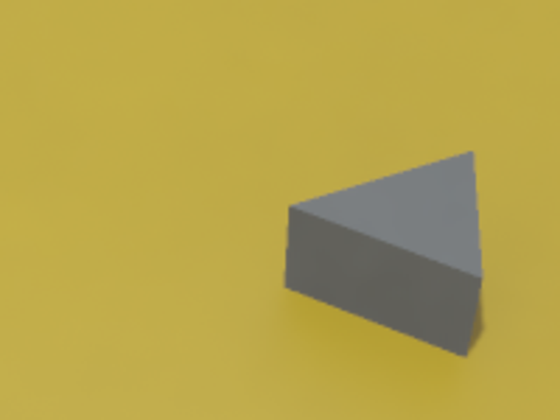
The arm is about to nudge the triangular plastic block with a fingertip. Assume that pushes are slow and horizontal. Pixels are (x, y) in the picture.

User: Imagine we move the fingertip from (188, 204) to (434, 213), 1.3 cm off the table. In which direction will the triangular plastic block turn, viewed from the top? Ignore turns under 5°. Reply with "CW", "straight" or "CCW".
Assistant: CW
